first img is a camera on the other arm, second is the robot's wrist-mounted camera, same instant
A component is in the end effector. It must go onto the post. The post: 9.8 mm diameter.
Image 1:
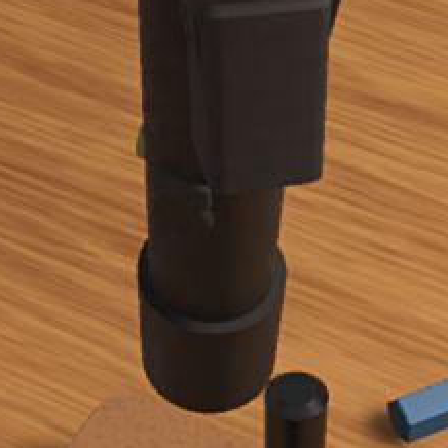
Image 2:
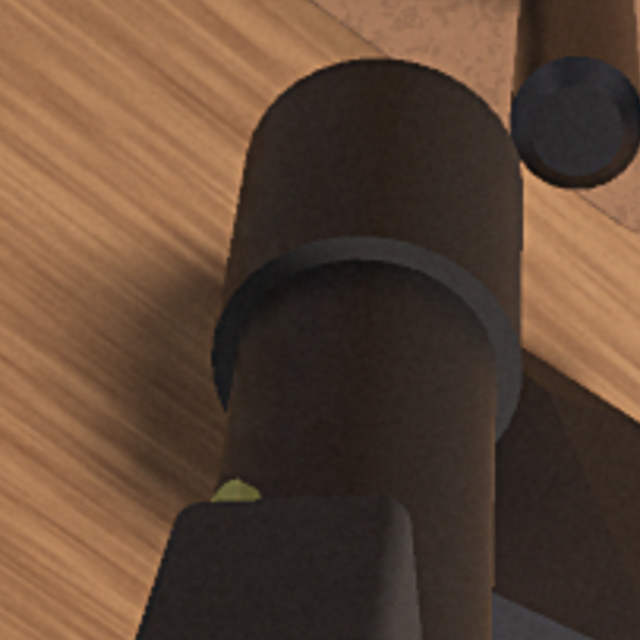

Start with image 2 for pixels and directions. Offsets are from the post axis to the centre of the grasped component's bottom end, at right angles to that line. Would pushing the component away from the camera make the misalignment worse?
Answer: Yes
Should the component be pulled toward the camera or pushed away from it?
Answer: pulled
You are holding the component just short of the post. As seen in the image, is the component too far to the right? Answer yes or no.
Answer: No
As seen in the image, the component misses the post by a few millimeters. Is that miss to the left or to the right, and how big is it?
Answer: To the left, 12.9 mm
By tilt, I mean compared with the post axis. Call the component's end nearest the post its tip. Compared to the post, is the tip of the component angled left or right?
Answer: Left.
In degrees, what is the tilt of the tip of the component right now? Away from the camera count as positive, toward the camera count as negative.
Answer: -11°
